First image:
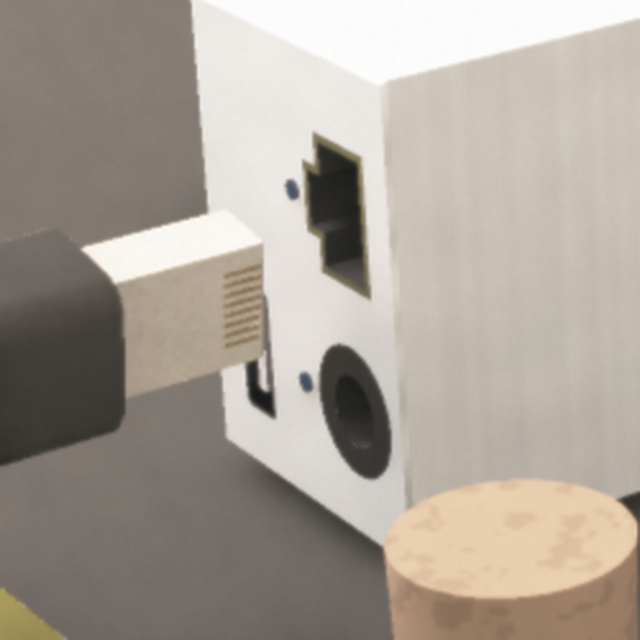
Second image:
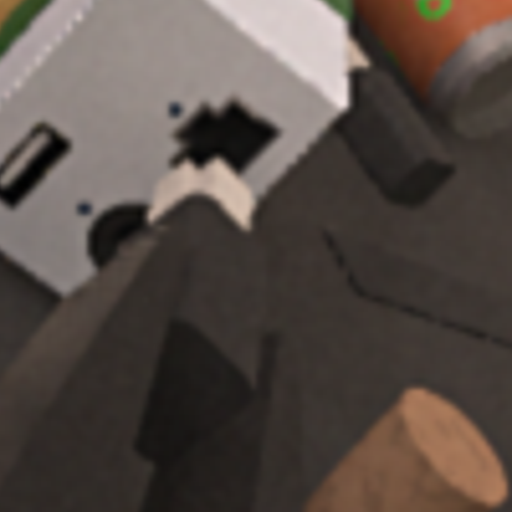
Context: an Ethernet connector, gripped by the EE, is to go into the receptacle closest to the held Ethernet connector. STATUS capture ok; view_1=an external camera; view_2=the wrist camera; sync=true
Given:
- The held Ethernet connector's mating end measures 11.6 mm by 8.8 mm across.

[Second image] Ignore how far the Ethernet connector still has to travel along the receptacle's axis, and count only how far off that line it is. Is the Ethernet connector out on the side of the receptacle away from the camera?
Yes
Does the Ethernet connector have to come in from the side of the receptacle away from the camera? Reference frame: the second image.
Yes
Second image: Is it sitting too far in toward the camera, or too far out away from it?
Too far out away from it
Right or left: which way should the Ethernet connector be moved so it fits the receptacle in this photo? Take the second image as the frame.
right
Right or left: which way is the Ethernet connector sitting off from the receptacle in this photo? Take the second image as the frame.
left
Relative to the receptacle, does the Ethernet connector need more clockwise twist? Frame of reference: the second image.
No.
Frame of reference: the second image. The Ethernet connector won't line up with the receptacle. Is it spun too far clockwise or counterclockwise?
It's spun 8.8° too far clockwise.
